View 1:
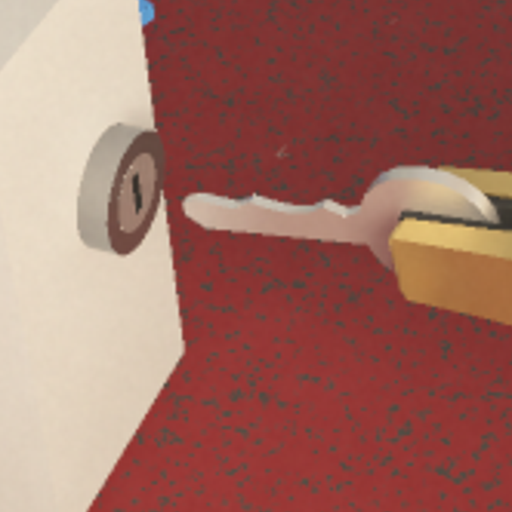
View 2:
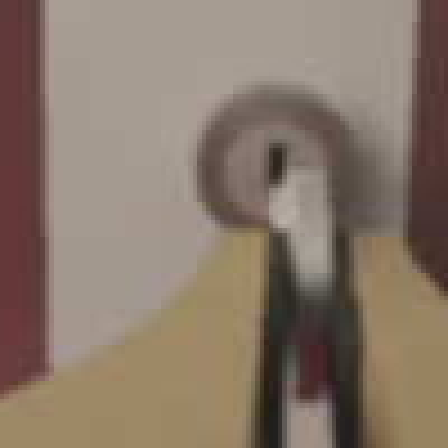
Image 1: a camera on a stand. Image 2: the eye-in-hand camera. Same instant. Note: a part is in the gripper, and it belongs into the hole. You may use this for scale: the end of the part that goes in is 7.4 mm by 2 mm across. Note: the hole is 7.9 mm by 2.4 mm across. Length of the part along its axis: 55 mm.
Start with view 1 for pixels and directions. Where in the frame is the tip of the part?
(186, 205)
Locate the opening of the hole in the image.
(136, 192)
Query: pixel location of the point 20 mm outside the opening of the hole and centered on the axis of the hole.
(247, 218)
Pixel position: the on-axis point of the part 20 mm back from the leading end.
(296, 216)
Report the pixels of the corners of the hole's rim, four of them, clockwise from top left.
(137, 170), (142, 205), (136, 215), (131, 179)
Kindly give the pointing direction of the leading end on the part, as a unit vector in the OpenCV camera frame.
[-0.91, -0.03, 0.41]
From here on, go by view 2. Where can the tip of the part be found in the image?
(279, 199)
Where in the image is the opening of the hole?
(276, 172)
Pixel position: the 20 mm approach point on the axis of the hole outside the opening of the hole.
(284, 230)
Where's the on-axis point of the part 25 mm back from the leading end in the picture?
(292, 243)
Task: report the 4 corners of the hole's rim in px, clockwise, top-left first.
(267, 144), (286, 144), (284, 201), (266, 201)
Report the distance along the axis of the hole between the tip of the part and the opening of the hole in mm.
9 mm
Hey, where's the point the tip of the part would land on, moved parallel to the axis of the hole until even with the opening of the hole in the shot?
(276, 174)
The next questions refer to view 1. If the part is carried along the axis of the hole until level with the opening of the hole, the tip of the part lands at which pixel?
(137, 193)
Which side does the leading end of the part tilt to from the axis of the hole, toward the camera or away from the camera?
away
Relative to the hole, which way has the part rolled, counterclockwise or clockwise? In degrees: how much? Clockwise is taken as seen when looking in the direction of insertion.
0°
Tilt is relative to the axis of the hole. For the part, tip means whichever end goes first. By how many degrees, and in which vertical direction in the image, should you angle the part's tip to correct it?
7° up
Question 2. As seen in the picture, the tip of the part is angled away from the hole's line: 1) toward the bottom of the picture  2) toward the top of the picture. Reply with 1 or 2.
1
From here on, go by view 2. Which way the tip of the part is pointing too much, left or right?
It points too much to the left.
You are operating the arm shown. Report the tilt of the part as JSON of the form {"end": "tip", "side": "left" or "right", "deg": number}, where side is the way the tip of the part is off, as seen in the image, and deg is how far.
{"end": "tip", "side": "left", "deg": 2}
